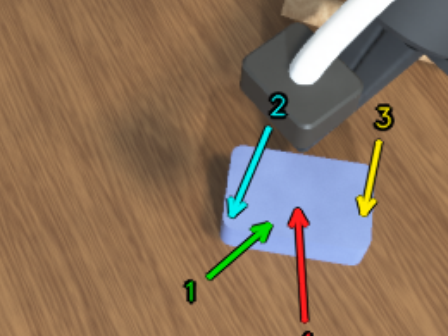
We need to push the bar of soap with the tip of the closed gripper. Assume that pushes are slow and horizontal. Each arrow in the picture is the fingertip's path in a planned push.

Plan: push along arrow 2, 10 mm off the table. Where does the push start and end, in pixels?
From (268, 128) to (232, 214)

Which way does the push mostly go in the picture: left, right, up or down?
down

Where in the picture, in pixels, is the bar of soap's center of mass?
(296, 204)

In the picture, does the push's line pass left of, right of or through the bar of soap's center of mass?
Left of it

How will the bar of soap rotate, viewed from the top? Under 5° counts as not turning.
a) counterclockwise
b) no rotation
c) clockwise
a
